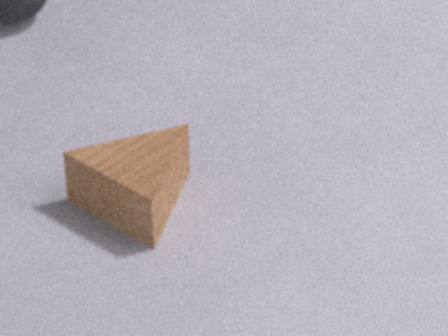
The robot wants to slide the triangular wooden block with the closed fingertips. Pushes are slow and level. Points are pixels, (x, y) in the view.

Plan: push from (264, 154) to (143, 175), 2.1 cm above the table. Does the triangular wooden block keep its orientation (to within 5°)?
No.
